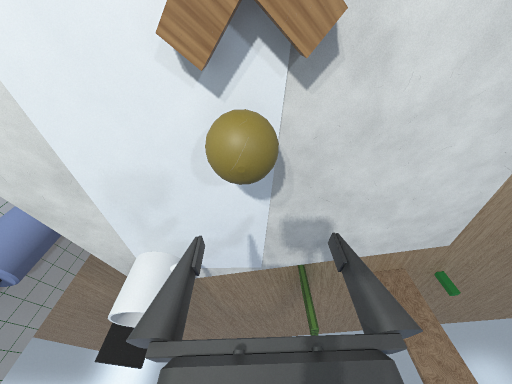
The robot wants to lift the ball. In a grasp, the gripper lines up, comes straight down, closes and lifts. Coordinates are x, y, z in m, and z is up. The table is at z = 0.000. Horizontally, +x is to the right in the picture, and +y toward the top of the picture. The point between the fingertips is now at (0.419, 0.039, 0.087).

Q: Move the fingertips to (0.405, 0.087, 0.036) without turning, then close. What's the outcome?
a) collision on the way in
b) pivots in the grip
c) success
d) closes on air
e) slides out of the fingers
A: c

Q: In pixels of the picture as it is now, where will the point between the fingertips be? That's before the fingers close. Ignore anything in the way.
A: (245, 143)

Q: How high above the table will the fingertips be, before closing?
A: 0.036 m

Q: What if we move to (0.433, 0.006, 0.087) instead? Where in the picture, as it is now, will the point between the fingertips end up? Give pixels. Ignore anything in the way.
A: (282, 261)

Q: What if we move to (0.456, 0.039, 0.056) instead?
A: (308, 206)

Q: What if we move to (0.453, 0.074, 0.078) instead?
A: (321, 192)

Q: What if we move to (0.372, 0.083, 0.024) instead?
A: (205, 141)
